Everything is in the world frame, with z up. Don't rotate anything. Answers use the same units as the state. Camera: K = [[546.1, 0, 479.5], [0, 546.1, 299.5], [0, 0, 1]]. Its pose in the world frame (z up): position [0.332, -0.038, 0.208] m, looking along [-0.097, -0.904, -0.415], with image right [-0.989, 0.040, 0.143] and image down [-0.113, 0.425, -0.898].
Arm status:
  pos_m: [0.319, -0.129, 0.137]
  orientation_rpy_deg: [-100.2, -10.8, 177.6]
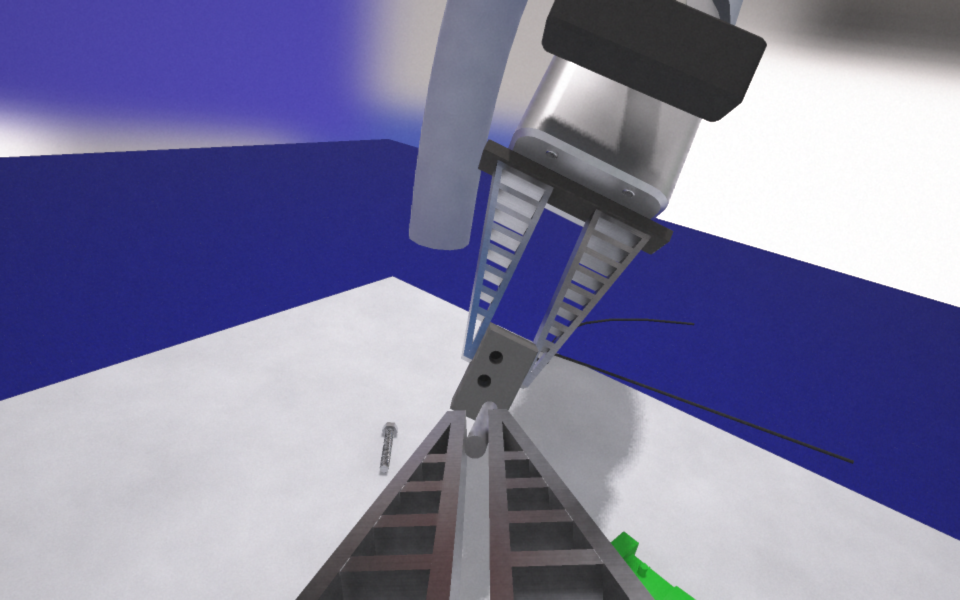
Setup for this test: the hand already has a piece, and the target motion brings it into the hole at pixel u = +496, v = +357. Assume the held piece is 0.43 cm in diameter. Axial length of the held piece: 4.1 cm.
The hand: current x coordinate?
0.319

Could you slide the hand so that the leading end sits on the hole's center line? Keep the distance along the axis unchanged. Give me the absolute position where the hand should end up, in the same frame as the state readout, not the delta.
[0.317, -0.130, 0.140]
